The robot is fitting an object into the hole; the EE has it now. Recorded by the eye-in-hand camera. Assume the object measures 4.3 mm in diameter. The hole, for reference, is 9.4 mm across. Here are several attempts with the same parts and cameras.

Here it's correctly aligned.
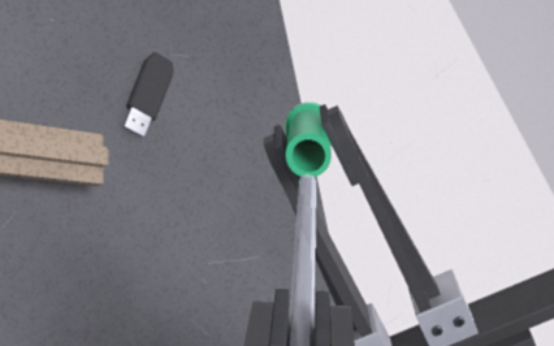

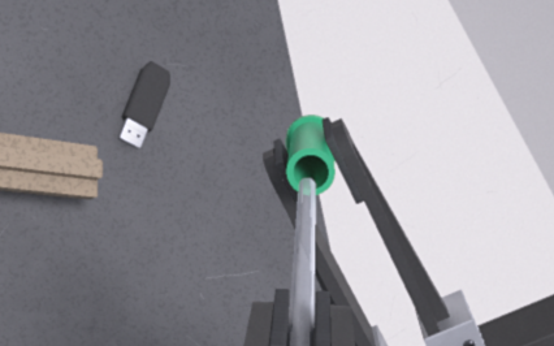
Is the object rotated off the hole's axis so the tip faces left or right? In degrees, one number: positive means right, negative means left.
-0.1

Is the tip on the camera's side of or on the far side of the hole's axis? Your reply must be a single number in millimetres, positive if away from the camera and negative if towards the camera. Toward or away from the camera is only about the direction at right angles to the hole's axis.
1.2

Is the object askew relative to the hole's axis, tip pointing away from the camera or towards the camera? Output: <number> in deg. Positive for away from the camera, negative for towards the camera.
0.1
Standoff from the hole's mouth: 8.9 mm

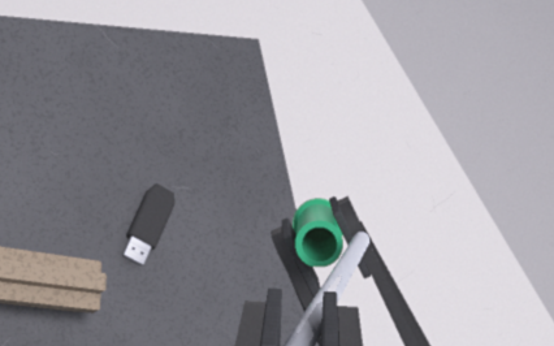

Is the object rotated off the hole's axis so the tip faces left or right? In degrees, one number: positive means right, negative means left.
9.1

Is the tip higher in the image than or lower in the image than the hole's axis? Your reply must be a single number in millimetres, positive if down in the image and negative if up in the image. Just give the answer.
-1.7

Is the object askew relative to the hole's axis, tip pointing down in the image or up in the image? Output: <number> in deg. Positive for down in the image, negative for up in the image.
0.2

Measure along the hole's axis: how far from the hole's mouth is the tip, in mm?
Unclear when looking along the axis: roughly 0 to 23 mm. A look from the side would settle it.

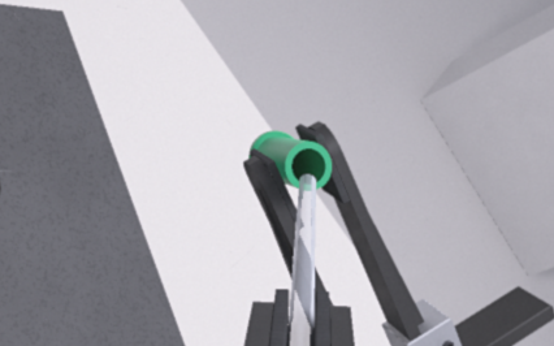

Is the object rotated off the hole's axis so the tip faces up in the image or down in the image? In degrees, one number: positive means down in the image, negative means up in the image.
-16.0

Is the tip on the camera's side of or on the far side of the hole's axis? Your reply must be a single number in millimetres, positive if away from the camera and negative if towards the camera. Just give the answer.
-1.6

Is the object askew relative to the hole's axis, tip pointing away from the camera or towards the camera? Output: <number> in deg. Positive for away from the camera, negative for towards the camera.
14.5
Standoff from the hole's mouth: 7.3 mm
